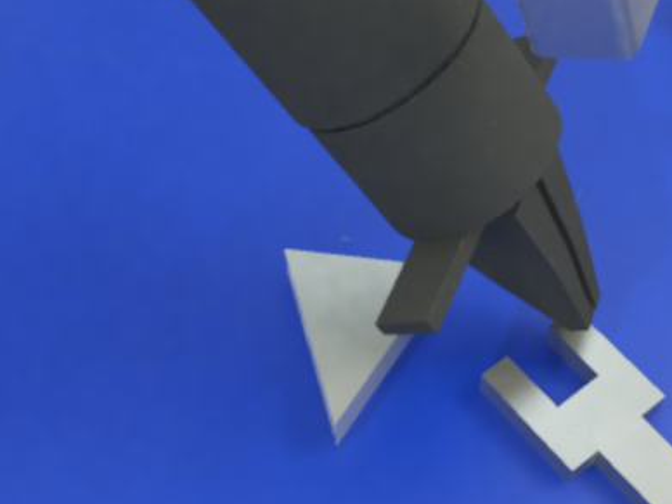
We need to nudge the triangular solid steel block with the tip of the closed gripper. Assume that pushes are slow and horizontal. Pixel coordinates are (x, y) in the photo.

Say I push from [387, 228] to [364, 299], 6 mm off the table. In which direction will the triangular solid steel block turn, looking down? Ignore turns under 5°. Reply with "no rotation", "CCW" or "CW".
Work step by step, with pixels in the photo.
In the photo, it goes mostly down.
The center of mass is at [355, 322].
The push's line passes through the center of mass.
Pushing down, through the center of mass, slides it with almost no turn.
Answer: no rotation
